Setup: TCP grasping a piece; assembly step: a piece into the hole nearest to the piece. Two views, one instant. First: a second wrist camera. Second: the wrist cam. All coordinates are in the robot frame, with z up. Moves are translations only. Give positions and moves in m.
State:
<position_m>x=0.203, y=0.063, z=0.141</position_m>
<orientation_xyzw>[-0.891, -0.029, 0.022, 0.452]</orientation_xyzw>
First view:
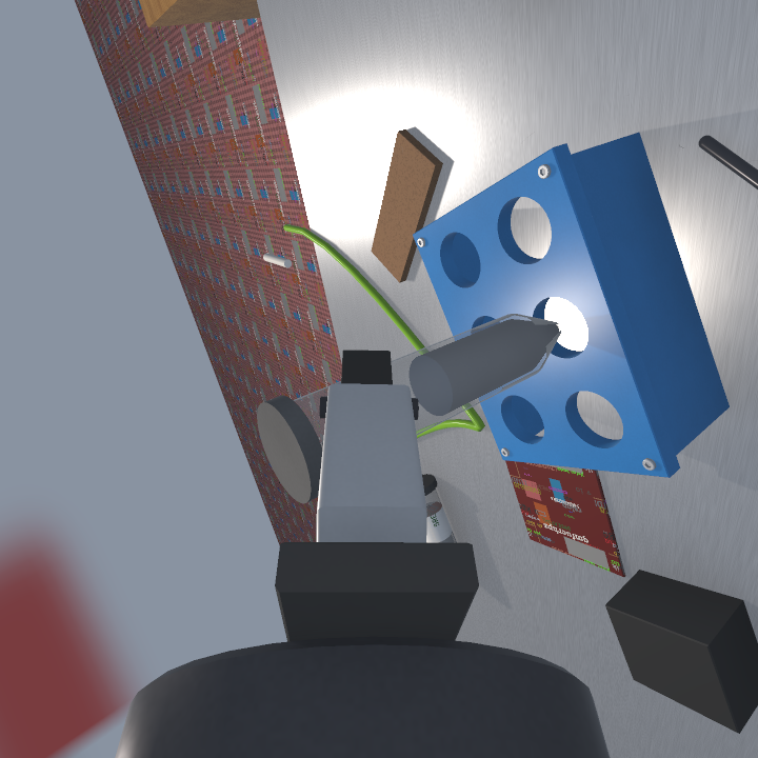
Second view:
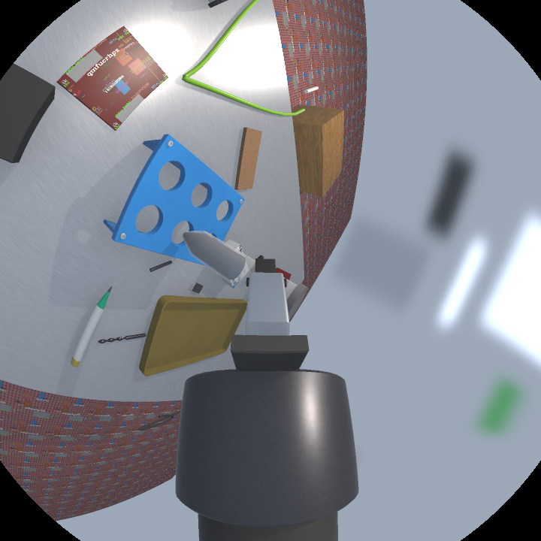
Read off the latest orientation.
[-0.891, -0.029, 0.022, 0.452]
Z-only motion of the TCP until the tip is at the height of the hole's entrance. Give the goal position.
x=0.203, y=0.063, z=0.139
